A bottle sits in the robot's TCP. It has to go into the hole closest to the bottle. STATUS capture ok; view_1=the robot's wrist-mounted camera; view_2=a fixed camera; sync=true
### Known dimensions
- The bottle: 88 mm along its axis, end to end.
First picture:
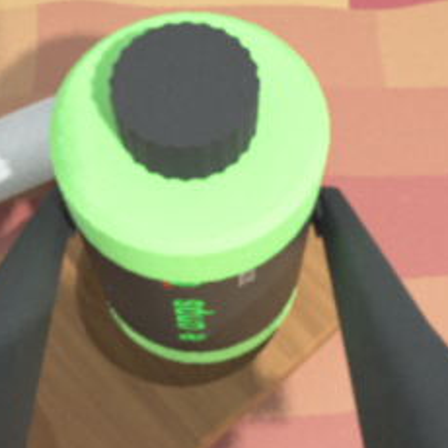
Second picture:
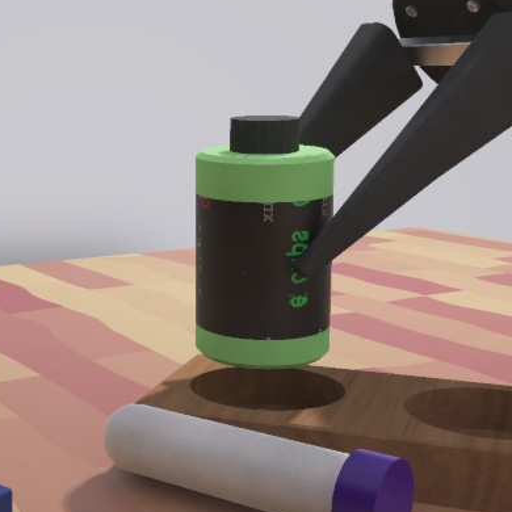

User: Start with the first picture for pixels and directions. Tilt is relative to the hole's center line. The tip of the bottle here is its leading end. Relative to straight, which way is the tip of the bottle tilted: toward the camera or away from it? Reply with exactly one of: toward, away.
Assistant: toward
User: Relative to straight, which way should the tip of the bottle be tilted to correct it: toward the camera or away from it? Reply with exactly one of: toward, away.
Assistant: away
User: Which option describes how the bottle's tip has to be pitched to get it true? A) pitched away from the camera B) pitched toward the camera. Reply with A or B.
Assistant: A
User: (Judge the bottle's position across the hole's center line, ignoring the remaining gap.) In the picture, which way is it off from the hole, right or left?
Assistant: right
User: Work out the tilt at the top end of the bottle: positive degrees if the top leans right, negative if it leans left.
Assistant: -2°
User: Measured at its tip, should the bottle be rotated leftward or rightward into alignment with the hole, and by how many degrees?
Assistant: Leftward, 2°
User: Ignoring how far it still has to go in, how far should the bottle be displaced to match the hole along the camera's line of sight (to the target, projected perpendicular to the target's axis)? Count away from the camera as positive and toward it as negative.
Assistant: +0.9 mm
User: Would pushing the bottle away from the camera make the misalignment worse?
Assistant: No
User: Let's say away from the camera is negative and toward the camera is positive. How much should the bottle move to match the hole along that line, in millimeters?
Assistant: -0.9 mm
